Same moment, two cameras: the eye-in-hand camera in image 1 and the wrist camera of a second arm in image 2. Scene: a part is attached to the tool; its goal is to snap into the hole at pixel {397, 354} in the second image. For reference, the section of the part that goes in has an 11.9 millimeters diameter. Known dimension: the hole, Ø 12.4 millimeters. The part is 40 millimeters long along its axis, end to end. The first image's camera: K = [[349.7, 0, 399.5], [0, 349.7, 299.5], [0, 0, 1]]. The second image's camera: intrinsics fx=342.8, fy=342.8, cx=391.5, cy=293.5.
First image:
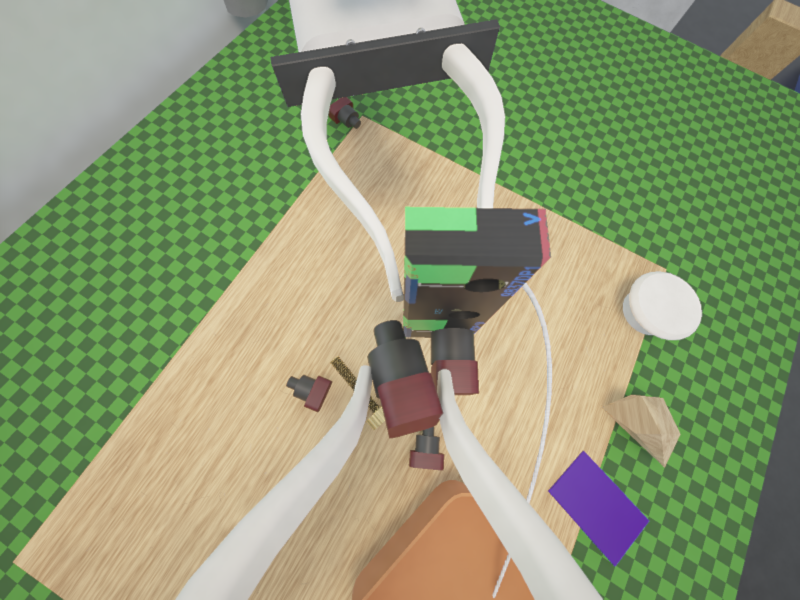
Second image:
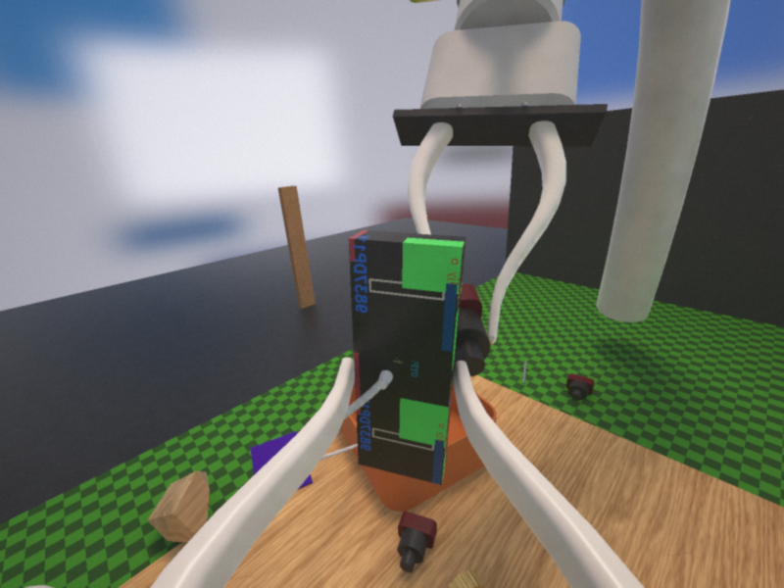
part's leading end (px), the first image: (387, 326)
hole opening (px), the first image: (464, 315)
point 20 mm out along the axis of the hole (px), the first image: (466, 366)
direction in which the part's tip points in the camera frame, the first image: [-0.26, -0.86, 0.45]
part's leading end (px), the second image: (471, 367)
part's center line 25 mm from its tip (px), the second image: (460, 329)
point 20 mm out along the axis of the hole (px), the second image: (408, 332)
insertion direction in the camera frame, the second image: [-0.27, 0.37, -0.89]
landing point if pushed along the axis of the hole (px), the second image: (470, 373)
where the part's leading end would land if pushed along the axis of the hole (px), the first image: (387, 316)
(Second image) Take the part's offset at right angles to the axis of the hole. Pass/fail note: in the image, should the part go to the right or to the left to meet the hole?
To the left
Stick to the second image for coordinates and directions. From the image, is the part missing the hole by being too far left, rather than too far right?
No
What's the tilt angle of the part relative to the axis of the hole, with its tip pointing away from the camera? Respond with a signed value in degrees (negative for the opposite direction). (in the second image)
+7
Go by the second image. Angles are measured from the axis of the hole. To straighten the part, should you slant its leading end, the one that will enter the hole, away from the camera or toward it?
toward
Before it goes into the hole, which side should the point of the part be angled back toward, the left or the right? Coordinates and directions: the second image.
It should be angled back toward the left.
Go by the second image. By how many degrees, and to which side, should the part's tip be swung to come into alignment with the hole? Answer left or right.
18 degrees, left
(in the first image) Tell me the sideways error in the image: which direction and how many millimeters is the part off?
Left, 30.8 mm
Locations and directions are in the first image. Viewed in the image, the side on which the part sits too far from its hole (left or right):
Left
